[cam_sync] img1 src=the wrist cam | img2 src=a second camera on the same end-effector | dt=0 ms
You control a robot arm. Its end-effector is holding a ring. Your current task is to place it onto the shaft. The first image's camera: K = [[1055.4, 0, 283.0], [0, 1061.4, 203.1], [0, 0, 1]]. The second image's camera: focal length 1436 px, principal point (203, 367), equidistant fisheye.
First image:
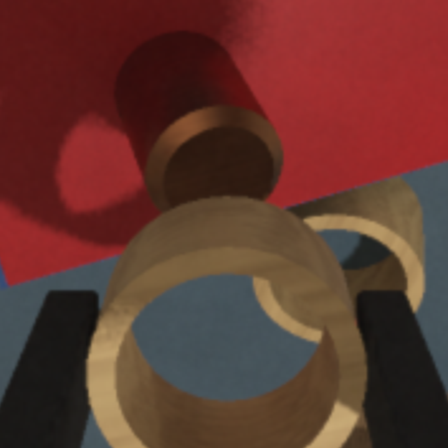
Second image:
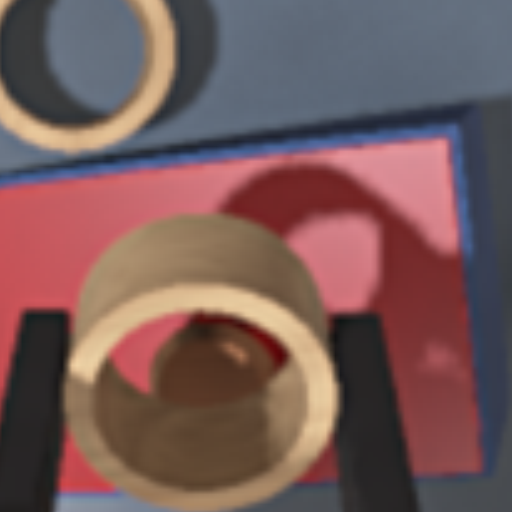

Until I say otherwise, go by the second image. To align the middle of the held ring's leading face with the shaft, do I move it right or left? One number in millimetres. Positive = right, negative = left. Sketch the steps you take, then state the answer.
Leading end at (200, 323), shaft at (209, 392)
Gap along the axis ≈ 12.6 mm
Pushed straight on, it lands at (224, 302)
Its miss has a component of 15.1 px right
Scale that way ≈ 6.92 px/mm
Offset = 15.1 / 6.92 = 2.2 mm
Answer: -2.2
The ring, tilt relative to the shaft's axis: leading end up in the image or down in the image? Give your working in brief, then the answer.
Leading end at (200, 323)
10 mm back along its center line: (200, 364)
If it were straight, that would be at (179, 342)
The difference has a component of 21.5 px down in the image
At about 7.76 px/mm, that's 21.5 / 7.76 = 2.8 mm
Its back end leans asin(2.8 / 10) = 16° that way, so its leading end points up in the image
Answer: Up
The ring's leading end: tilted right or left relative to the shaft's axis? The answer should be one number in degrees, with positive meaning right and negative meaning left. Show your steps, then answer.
Leading end at (200, 323)
10 mm back along its center line: (200, 364)
If it were straight, that would be at (179, 342)
The difference has a component of 19.4 px right
At about 7.76 px/mm, that's 19.4 / 7.76 = 2.5 mm
Its back end leans asin(2.5 / 10) = 14° that way, so its leading end points left
Answer: -14
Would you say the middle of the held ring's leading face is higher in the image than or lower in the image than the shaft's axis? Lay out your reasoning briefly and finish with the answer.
Leading end at (200, 323), shaft at (209, 392)
Gap along the axis ≈ 12.6 mm
Pushed straight on, it lands at (224, 302)
Its miss has a component of 91.1 px up in the image
Scale that way ≈ 6.89 px/mm
Offset = 91.1 / 6.89 = 13.2 mm
Answer: Higher
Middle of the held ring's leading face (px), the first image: (228, 312)
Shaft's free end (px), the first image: (219, 176)
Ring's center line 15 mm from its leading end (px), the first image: (227, 363)
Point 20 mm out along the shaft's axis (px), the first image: (261, 262)
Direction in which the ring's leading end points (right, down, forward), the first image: [-0.05, -0.31, 0.95]
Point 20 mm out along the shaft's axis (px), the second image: (169, 436)
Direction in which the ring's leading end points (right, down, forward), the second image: [0.00, -0.53, 0.85]
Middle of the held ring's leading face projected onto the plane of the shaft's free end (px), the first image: (205, 257)
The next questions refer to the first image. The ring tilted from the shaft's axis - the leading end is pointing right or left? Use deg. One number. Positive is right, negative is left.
+8
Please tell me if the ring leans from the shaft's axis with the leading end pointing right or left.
Right
